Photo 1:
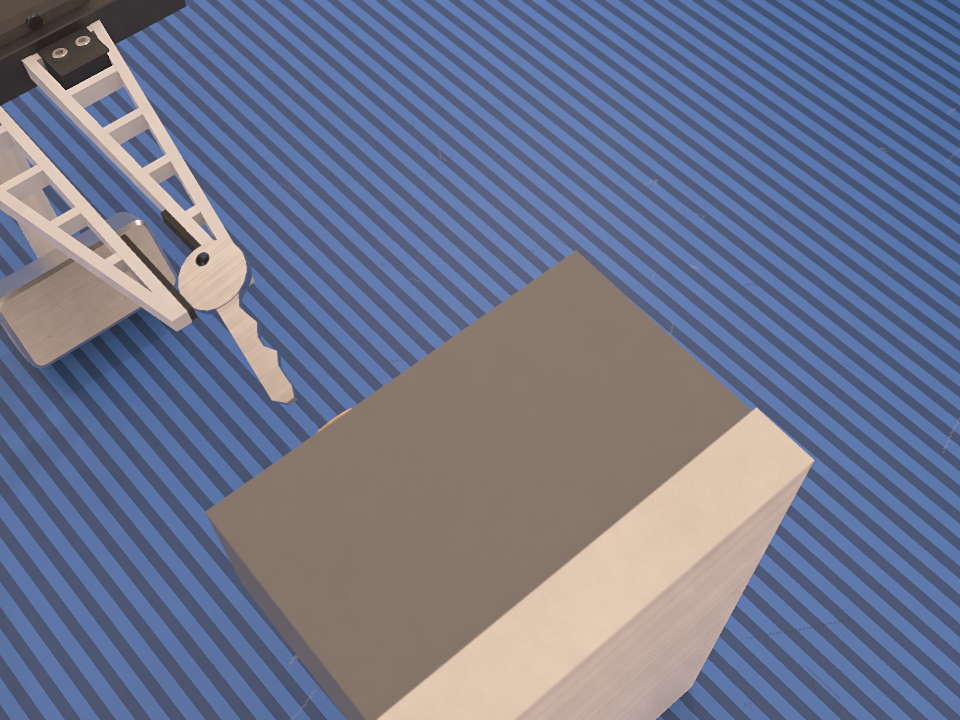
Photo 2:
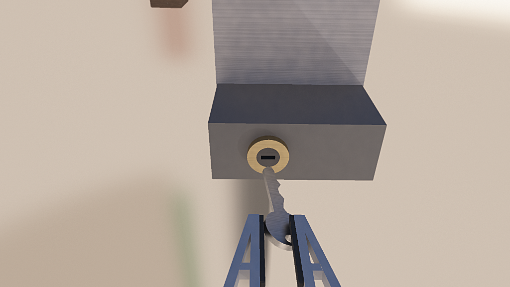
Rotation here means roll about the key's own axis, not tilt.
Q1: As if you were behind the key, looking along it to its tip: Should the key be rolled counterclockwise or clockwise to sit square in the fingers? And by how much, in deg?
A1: counterclockwise, 20°

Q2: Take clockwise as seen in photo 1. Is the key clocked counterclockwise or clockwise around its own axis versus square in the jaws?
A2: counterclockwise

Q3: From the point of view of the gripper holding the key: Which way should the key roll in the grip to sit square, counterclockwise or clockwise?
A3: counterclockwise
